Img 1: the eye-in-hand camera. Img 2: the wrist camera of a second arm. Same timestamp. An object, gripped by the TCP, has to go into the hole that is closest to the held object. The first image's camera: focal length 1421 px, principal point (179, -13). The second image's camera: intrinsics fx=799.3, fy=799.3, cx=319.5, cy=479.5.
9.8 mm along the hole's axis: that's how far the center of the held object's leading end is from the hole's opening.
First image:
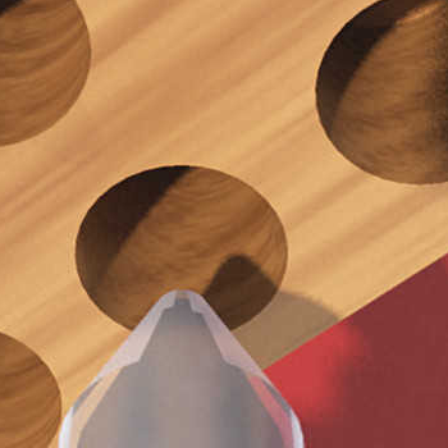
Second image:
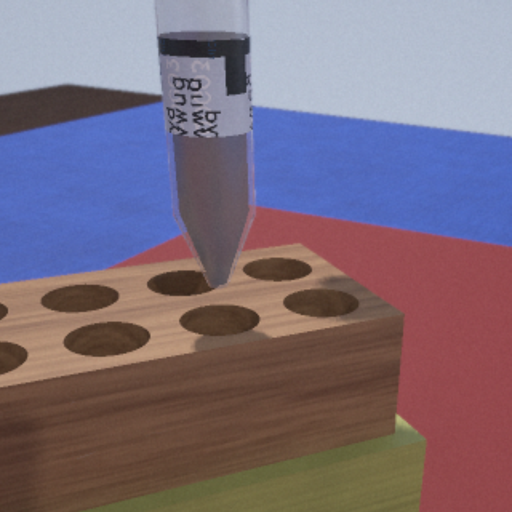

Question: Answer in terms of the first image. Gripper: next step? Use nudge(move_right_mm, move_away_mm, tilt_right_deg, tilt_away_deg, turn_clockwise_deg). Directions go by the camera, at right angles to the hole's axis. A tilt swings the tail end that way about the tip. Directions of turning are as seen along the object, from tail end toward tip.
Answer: nudge(0.0, 0.4, 0, 0, 0)
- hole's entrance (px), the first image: (181, 255)
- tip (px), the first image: (181, 311)
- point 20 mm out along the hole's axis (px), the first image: (181, 385)
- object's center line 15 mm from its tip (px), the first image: (181, 419)
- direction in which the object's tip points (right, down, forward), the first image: [0.01, -0.43, 0.90]
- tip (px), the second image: (218, 285)
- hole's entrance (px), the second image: (219, 319)
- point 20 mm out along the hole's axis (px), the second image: (216, 248)
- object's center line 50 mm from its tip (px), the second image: (206, 81)
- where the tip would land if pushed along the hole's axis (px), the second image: (220, 318)
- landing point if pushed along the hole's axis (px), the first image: (181, 252)
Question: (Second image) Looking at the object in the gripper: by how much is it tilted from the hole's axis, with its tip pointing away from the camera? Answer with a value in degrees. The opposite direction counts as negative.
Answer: 0
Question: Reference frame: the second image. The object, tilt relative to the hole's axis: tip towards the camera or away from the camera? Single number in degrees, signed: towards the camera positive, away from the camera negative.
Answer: 0
